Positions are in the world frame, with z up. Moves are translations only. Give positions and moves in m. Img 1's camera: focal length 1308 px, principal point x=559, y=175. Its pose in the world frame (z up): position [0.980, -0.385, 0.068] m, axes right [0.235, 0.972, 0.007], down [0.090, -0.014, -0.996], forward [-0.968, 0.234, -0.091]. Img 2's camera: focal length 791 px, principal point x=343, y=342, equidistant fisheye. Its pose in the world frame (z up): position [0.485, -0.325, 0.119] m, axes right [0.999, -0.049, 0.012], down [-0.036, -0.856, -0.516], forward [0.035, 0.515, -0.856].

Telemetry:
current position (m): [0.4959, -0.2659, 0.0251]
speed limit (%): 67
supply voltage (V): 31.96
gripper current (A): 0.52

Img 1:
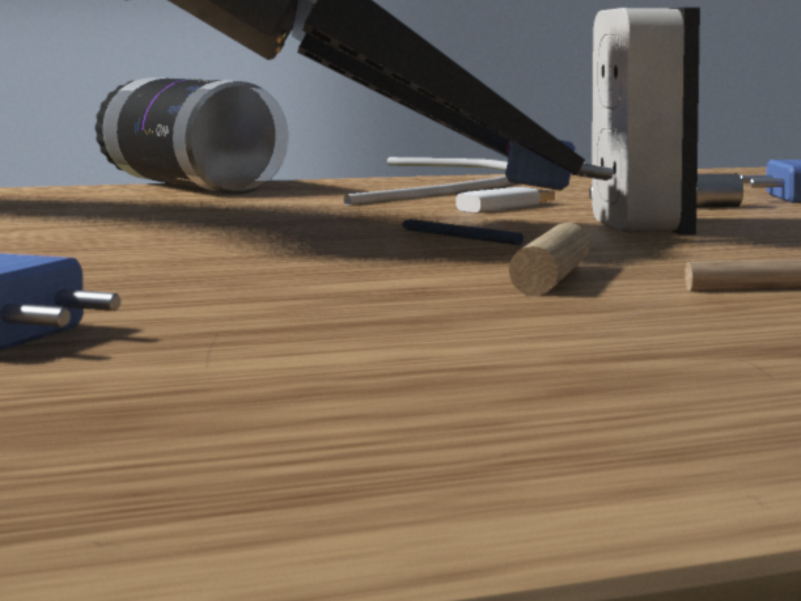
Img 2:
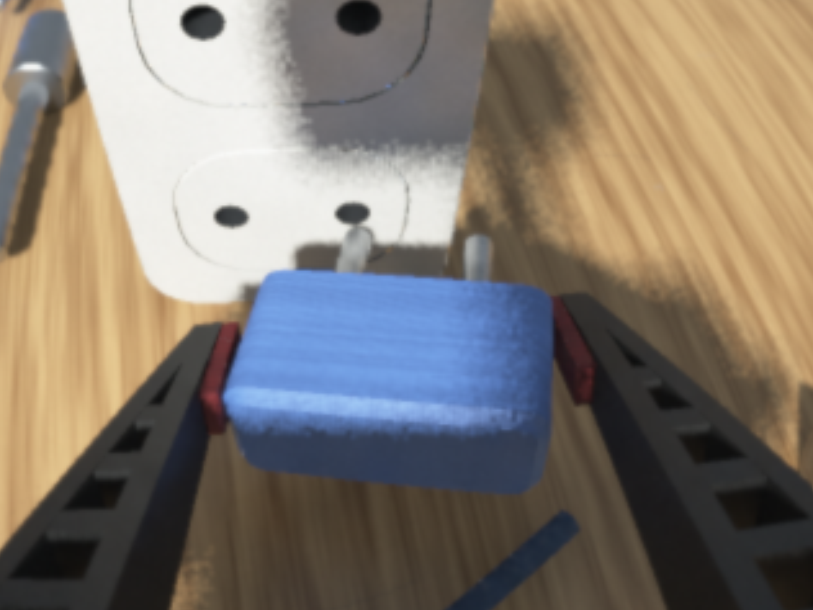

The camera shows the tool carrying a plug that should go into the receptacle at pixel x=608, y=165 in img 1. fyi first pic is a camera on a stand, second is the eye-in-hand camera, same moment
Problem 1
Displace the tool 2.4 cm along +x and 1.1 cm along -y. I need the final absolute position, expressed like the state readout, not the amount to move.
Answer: [0.5199, -0.2769, 0.0251]

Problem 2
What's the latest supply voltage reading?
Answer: 31.96 V
